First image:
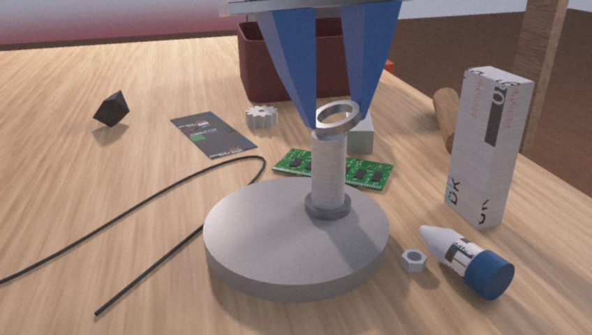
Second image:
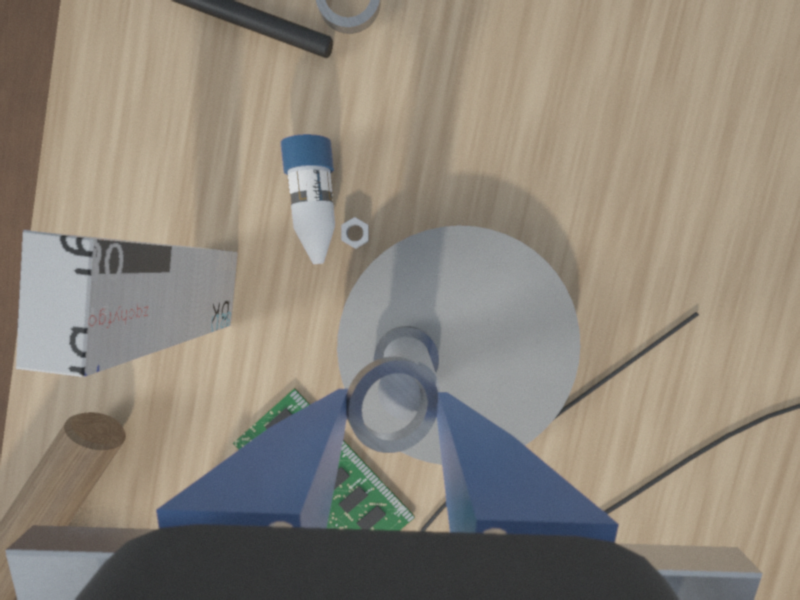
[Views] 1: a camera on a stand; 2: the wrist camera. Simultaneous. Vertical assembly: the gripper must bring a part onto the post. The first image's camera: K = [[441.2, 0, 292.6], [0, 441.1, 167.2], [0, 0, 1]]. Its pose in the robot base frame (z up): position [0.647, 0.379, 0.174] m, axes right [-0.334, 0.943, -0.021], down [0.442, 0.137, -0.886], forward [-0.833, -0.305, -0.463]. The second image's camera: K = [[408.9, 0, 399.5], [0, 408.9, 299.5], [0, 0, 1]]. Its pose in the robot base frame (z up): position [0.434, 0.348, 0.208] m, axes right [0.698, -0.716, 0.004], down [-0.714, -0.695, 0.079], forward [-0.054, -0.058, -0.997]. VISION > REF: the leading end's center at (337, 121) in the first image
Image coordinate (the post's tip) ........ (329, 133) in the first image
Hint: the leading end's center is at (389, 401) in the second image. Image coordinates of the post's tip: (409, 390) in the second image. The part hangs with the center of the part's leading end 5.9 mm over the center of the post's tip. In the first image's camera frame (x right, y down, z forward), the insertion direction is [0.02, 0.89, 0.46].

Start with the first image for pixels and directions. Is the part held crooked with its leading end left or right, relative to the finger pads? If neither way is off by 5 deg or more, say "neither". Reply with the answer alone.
right
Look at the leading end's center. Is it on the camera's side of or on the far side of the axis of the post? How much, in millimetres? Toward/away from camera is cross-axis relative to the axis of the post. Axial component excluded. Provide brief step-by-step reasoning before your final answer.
The first image: leading end at (337, 121), post at (329, 133)
The second image: leading end at (389, 401), post at (409, 390)
Let g be the gap along the axis, d the offset away from the first image's camera, and s the offset to the right in the first image
s ≈ 4.8 mm
In the first image it looks 7.3 mm out along the axis: 0.92 g + 0.39 d = 7.3
In the second image it looks 2.9 mm out along the axis: 0.29 g + 0.79 d - 0.54 s = 2.9
Solving: g = 5.9 mm, d = 4.8 mm
So: 4.8 mm to the far side
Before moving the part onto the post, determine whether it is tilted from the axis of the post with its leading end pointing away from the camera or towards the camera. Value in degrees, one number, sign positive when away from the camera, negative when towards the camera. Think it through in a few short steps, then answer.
Leading end at (337, 121)
10 mm back along its center line: (332, 108)
If it were straight, that would be at (337, 106)
The difference has a component of 0.8 px towards the camera
At about 0.57 px/mm, that's 0.8 / 0.57 = 1.4 mm
Its tail end leans asin(1.4 / 10) = 8° that way, so its leading end points away from the camera
So: 8
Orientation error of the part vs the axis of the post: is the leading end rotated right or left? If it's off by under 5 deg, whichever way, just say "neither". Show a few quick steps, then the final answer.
Leading end at (337, 121)
10 mm back along its center line: (332, 108)
If it were straight, that would be at (337, 106)
The difference has a component of 4.7 px left
At about 1.67 px/mm, that's 4.7 / 1.67 = 2.8 mm
Its tail end leans asin(2.8 / 10) = 16° that way, so its leading end points right
So: right
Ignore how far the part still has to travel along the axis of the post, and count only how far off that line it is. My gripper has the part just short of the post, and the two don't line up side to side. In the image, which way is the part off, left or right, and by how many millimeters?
Right, 4.8 mm
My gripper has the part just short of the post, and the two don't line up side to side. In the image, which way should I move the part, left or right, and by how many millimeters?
Left, 4.8 mm
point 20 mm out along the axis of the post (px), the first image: (329, 102)
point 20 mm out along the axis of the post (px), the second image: (410, 410)
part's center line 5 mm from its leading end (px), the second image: (394, 405)
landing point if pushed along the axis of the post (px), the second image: (390, 395)
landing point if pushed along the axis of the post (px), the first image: (336, 130)
